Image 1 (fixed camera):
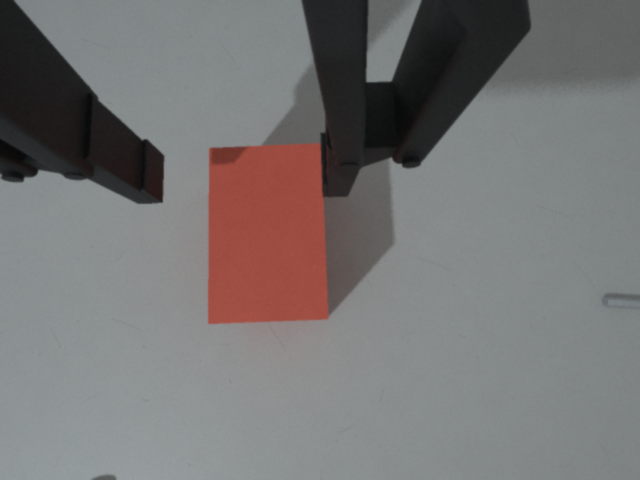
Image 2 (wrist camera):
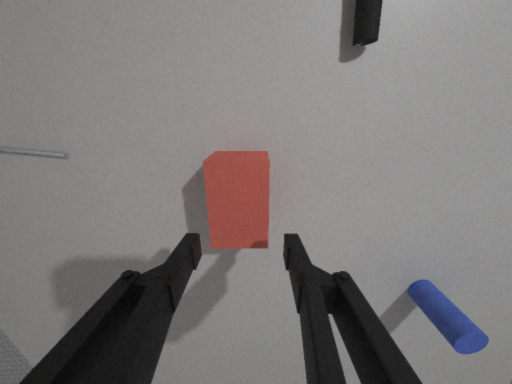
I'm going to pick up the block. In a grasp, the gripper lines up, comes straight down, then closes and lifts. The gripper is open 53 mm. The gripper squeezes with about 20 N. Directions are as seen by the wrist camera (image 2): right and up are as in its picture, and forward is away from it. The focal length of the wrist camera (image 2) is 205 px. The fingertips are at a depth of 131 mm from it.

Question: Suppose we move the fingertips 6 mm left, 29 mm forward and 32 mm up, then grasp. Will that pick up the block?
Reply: Yes

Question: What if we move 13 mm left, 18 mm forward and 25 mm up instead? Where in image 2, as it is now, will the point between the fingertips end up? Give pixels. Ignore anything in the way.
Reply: (226, 204)
